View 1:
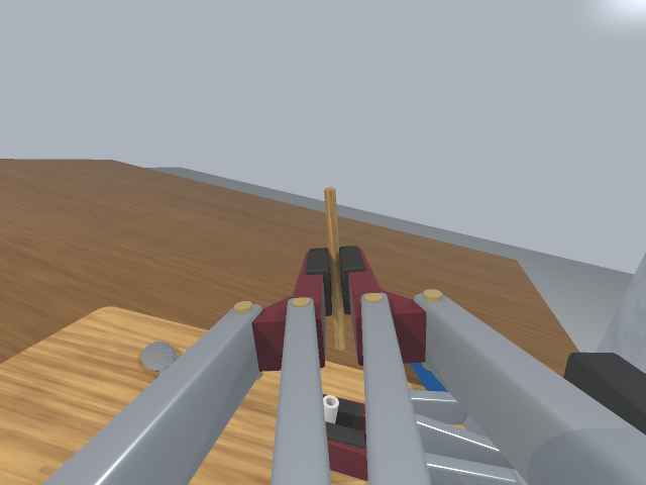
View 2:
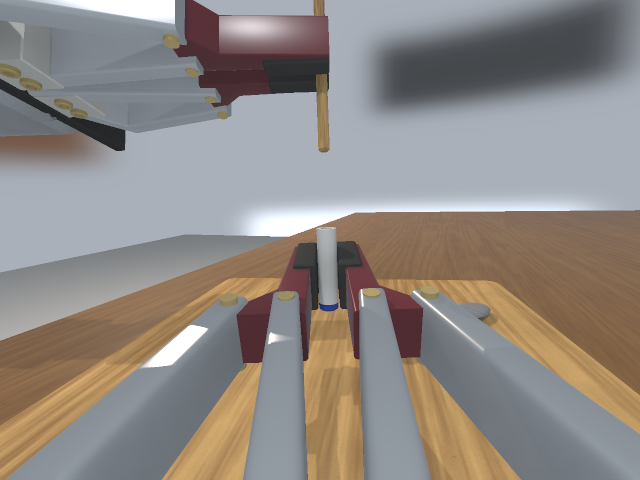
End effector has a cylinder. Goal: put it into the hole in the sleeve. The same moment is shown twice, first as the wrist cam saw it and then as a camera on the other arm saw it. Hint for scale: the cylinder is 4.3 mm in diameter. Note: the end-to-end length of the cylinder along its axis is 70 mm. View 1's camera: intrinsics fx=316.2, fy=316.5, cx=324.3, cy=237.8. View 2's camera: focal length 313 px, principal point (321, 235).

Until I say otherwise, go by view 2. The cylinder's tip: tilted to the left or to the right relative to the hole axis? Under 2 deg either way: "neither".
neither
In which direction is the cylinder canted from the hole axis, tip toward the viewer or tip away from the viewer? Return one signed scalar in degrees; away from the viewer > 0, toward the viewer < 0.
-12
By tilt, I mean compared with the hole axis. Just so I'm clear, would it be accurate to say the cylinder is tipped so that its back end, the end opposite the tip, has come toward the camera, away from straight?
No
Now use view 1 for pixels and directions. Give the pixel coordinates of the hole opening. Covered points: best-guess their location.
(330, 401)
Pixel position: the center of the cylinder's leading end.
(340, 348)
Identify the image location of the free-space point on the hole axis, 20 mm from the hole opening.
(337, 365)
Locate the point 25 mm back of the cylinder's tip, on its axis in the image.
(337, 297)
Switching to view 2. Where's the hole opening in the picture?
(326, 228)
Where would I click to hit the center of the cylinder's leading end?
(324, 151)
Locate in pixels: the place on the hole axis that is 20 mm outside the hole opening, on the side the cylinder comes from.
(324, 175)
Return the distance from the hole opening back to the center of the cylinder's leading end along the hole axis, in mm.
28.9
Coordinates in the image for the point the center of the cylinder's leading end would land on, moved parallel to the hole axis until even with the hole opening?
(326, 228)
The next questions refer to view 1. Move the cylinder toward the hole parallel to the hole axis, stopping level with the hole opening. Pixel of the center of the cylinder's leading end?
(330, 401)
